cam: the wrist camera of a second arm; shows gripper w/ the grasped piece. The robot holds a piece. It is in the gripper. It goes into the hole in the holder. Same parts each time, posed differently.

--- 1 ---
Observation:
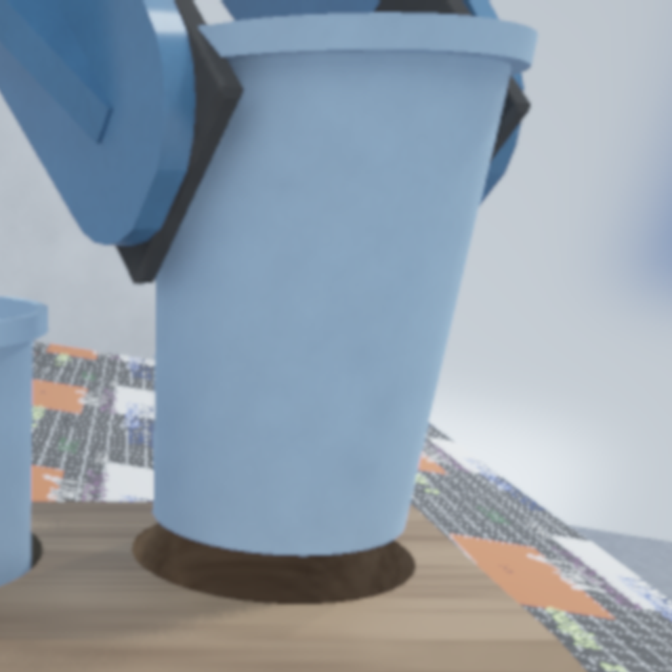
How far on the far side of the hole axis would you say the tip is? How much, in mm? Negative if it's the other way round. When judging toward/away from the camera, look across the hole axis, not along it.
0.1
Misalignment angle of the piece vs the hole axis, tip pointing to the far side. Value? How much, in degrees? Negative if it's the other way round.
0

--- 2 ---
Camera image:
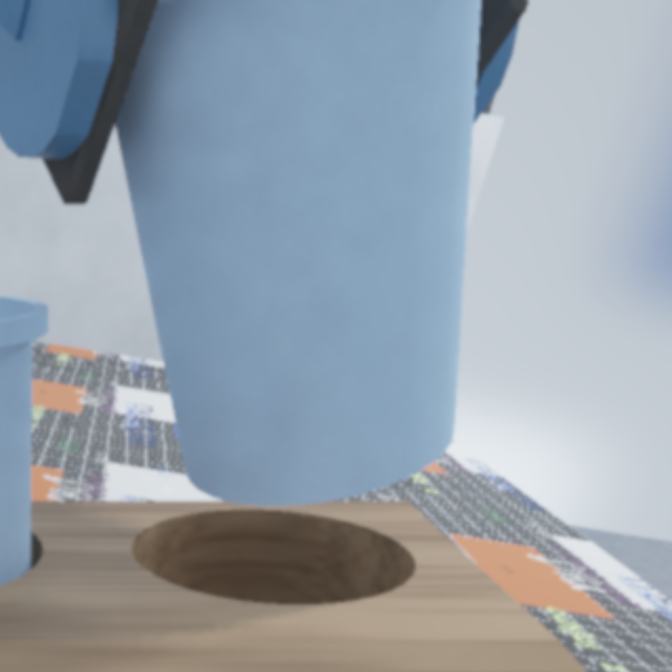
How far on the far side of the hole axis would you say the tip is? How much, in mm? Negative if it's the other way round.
-0.4
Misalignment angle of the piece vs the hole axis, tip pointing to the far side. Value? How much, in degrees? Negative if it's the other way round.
10

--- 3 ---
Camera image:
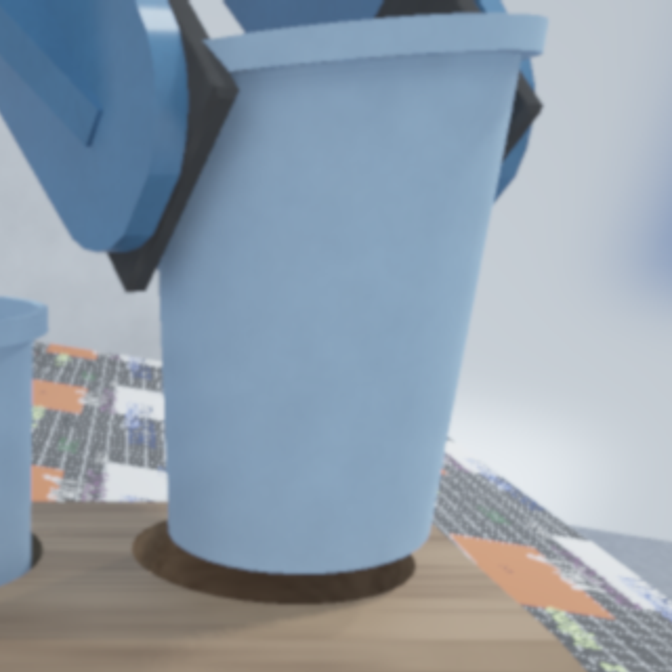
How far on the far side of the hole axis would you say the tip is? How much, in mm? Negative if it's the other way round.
-2.4
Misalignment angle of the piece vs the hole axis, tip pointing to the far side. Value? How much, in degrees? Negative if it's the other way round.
2

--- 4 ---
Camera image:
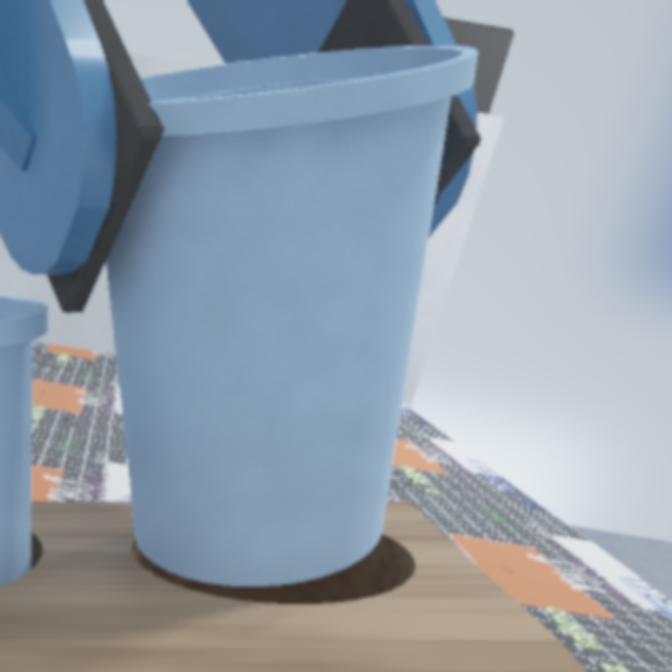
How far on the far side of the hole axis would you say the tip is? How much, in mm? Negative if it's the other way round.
1.1
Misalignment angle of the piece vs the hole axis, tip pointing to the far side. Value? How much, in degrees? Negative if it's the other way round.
9
